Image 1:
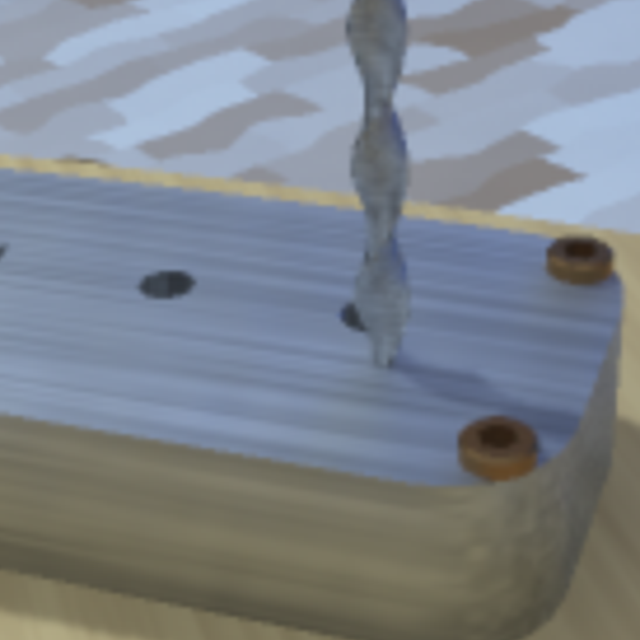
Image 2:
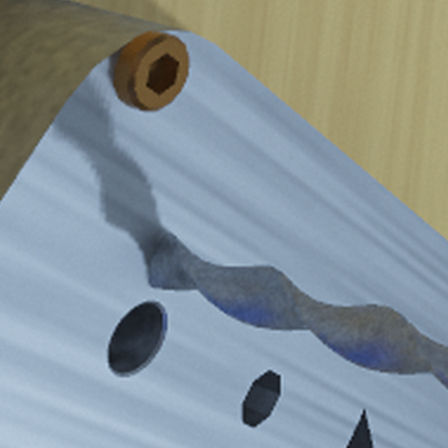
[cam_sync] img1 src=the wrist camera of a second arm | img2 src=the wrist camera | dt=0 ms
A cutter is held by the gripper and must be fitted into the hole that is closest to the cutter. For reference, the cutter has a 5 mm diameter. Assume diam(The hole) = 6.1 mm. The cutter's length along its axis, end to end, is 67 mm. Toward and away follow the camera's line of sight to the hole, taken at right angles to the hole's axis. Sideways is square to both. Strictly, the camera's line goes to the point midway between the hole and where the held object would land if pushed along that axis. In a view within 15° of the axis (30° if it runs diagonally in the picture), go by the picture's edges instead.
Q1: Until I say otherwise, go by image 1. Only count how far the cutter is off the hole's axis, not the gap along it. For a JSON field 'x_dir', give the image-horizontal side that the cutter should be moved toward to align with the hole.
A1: left
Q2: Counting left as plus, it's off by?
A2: -0.6 mm
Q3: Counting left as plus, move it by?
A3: 0.6 mm
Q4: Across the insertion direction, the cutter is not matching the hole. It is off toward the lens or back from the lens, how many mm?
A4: Toward the lens, 6.9 mm.
